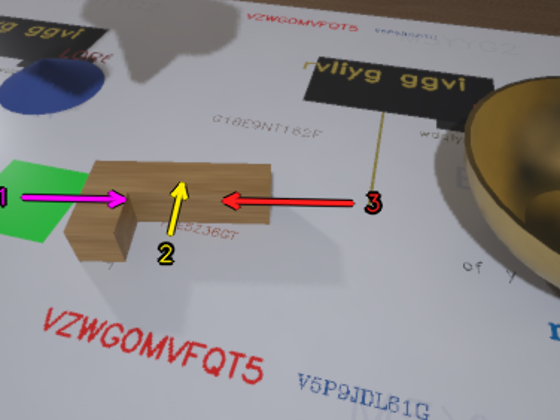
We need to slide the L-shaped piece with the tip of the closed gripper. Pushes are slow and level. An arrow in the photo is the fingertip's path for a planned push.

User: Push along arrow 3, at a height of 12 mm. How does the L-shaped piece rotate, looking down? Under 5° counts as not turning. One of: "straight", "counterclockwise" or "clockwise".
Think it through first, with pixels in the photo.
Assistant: The push goes from (351, 203) to (225, 200).
In the photo, it goes mostly left.
The center of mass is at (165, 199).
The push's line passes through the center of mass.
Pushing left, through the center of mass, slides it with almost no turn.
Answer: straight
